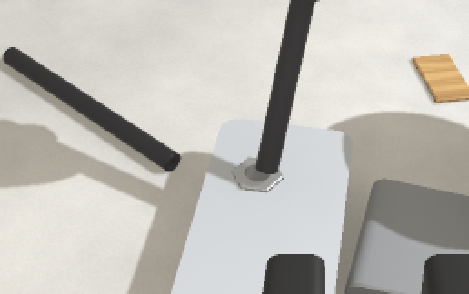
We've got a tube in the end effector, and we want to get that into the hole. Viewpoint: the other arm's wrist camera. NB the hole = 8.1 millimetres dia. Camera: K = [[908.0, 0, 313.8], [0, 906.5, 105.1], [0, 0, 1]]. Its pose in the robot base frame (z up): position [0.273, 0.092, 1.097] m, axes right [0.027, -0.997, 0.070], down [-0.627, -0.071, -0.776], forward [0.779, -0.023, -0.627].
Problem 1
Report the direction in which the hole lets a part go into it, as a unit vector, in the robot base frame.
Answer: [0.00, 0.00, -1.00]
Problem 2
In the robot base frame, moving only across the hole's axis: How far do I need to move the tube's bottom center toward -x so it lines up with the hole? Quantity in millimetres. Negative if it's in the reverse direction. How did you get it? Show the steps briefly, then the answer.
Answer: Move to the right ≈ -2.7 mm, along [0.04, -1.00, 0.00]
Move away from the viewer ≈ 2.8 mm, along [1.00, 0.04, 0.00]
x: -2.7 × 0.04 + 2.8 × 1.0 = 2.7 mm
So: -2.7
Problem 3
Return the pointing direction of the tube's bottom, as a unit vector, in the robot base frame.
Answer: [-0.31, 0.13, -0.94]
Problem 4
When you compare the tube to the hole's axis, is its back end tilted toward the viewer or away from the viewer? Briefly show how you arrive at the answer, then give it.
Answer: If it were straight, the tube would be seen about 47° from end-on
It's seen about 65° from end-on
Its back end leans 65 - 47 = 18° away from the viewer, so its bottom points toward the viewer
So: away
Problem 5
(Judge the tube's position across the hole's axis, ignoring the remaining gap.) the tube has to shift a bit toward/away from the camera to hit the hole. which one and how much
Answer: away, 2.8 mm
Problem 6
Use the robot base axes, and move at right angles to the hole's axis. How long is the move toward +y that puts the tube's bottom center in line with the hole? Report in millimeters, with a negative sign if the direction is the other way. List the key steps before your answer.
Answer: Move to the right ≈ -2.7 mm, along [0.04, -1.00, 0.00]
Move away from the viewer ≈ 2.8 mm, along [1.00, 0.04, 0.00]
y: -2.7 × -1.0 + 2.8 × 0.04 = 2.8 mm
So: 2.8
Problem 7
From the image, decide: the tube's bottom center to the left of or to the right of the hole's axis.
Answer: right
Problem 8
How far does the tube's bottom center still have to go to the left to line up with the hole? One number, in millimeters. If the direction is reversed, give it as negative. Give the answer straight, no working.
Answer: 2.7
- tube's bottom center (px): (266,168)
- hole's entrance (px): (257,172)
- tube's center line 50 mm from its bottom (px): (300,13)
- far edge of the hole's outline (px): (258,163)
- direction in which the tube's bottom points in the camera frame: [-0.21, 0.91, 0.35]
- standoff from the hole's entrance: 4.4 mm
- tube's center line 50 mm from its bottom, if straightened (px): (273,33)
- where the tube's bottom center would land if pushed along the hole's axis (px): (266,179)
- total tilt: 20°
